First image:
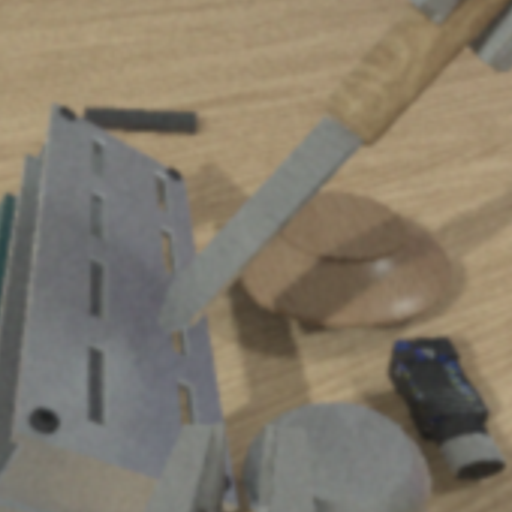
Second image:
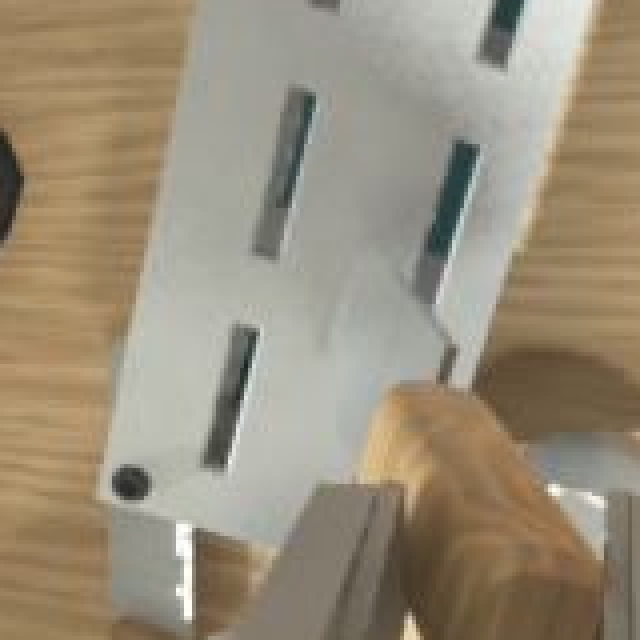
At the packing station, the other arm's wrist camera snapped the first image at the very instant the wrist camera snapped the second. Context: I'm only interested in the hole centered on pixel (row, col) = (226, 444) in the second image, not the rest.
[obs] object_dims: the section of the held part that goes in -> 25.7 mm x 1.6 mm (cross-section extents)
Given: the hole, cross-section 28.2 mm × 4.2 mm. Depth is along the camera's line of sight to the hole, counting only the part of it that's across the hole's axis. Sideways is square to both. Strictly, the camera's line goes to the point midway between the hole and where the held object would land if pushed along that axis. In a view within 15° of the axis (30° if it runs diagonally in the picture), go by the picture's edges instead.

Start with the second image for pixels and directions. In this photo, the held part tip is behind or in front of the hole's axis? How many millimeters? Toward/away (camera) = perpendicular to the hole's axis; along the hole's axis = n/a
16.9 mm behind

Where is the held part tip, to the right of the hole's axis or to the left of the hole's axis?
Left

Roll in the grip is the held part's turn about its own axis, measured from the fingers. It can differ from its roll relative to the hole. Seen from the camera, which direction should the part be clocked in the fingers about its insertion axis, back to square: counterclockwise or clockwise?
counterclockwise

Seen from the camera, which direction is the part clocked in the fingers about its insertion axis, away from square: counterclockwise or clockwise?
clockwise

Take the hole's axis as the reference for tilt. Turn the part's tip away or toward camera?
toward

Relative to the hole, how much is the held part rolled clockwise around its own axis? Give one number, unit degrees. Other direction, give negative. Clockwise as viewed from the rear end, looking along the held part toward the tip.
2
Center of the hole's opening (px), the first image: x=178, y=323
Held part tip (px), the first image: x=161, y=325
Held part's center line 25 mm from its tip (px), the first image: x=223, y=259
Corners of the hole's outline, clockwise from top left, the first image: x=169, y=293, x=180, y=299, x=187, y=355, x=175, y=350
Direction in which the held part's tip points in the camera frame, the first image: [-0.69, 0.69, 0.20]
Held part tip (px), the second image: x=347, y=313
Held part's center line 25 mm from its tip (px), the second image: x=369, y=352
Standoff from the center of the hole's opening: 7.0 mm
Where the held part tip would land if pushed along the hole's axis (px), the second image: x=354, y=297
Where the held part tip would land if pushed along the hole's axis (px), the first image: x=149, y=343

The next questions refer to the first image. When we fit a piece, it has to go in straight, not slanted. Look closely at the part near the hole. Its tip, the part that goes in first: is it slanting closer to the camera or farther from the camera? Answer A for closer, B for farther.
A

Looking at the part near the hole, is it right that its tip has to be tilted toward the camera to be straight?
No

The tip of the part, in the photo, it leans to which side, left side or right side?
left
